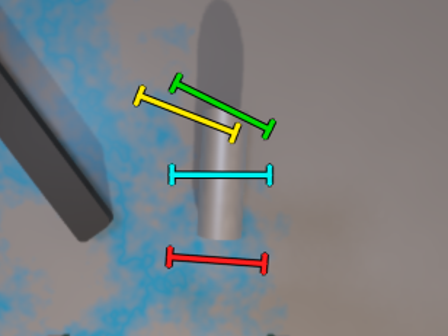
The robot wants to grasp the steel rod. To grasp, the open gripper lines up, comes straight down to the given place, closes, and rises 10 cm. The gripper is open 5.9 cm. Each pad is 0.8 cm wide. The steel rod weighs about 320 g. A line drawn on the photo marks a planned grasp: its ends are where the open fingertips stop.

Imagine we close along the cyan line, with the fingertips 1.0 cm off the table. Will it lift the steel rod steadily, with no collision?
Yes.
